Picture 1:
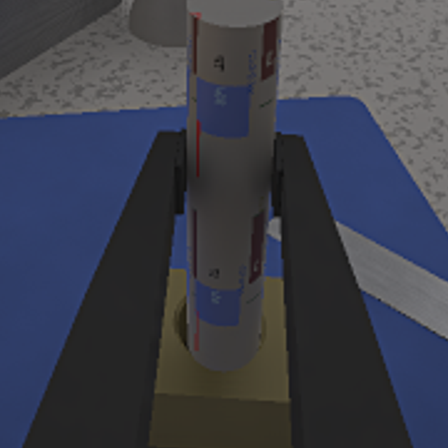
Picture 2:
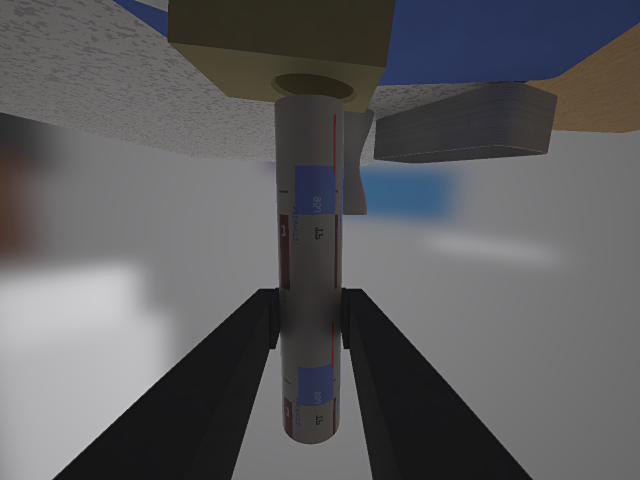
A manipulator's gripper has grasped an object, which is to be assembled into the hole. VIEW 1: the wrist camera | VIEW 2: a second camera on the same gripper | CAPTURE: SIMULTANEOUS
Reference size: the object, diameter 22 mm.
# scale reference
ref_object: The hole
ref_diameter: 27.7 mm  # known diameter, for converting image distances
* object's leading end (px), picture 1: (223, 338)
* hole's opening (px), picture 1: (220, 322)
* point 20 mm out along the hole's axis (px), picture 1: (229, 279)
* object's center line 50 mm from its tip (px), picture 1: (228, 214)
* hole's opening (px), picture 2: (314, 91)
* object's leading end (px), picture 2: (309, 105)
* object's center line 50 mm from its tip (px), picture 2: (310, 259)
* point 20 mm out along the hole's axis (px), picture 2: (307, 149)
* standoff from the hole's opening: 8.1 mm
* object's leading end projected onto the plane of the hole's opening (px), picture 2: (312, 78)
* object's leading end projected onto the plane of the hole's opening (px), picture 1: (220, 356)
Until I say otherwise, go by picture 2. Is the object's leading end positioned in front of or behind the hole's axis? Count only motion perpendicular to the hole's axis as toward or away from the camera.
in front
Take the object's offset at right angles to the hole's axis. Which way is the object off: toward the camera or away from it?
Toward the camera, 12.1 mm.
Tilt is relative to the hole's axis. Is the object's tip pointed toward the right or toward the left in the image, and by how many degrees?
Toward the left, 7°
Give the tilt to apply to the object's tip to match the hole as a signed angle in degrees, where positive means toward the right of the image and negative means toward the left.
+7°
